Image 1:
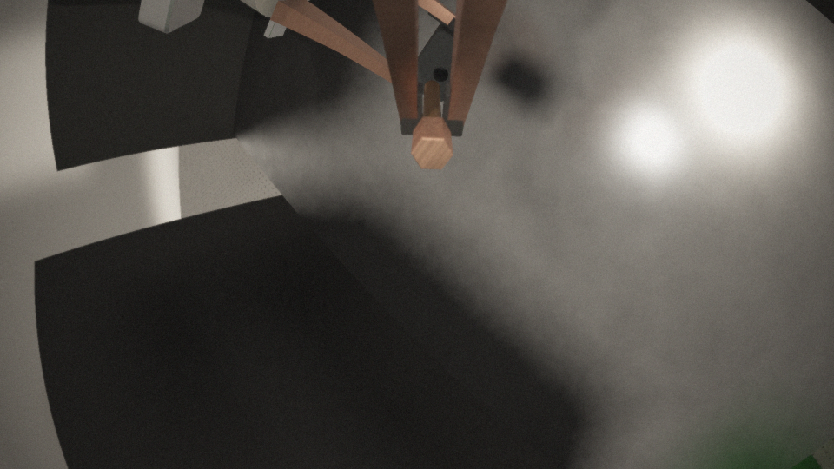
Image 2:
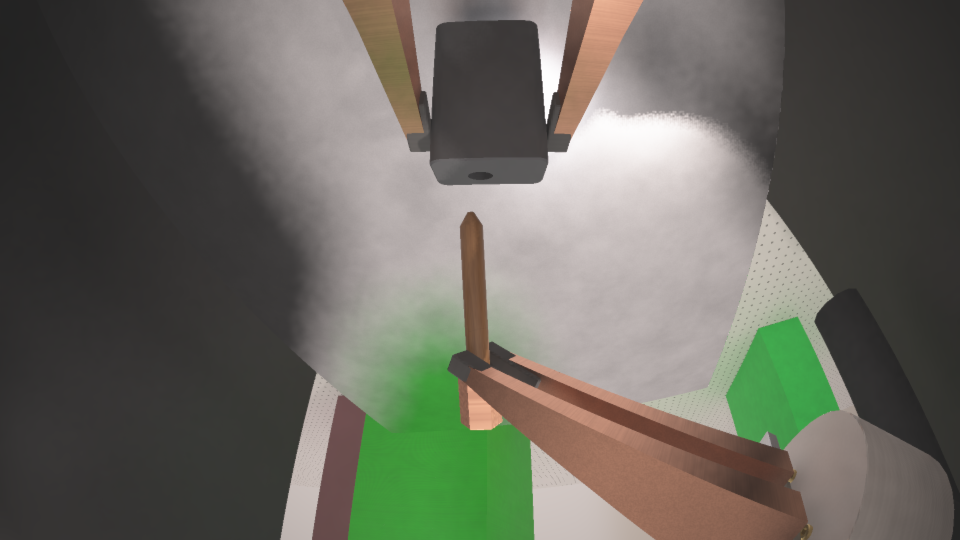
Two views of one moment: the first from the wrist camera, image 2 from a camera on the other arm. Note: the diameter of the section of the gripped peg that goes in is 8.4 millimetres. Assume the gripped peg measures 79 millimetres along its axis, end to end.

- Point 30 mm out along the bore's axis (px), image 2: (481, 255)
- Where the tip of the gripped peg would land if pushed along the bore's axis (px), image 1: (434, 77)
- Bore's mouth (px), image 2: (480, 176)
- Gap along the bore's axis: 14.6 mm
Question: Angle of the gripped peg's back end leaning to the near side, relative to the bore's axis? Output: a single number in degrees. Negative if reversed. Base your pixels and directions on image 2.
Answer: -5
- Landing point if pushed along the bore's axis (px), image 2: (470, 174)
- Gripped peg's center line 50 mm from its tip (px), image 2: (477, 350)
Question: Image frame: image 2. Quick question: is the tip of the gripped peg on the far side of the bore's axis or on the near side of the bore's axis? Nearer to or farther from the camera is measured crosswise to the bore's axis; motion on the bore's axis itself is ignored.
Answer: Near side
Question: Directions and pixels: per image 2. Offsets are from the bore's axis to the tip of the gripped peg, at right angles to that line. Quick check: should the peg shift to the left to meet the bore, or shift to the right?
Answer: It should shift to the right.
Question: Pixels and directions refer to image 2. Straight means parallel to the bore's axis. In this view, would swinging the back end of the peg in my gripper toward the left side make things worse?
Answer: No
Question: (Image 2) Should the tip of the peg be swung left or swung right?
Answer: It should be swung right.
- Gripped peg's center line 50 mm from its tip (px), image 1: (432, 121)
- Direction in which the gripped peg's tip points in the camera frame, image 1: [0.03, -0.69, 0.72]
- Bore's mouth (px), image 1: (440, 74)
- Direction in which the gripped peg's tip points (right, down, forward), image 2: [-0.05, -1.00, 0.02]
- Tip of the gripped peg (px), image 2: (470, 212)
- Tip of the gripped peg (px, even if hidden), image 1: (431, 84)
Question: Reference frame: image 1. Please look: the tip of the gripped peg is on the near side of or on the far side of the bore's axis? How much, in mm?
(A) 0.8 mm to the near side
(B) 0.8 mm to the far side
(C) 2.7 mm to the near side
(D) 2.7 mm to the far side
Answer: D
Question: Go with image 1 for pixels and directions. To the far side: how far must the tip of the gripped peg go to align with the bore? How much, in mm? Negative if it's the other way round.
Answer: -2.7
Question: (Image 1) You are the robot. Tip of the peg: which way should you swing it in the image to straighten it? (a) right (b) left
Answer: a
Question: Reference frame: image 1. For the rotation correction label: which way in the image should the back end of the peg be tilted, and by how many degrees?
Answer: Left, 6°
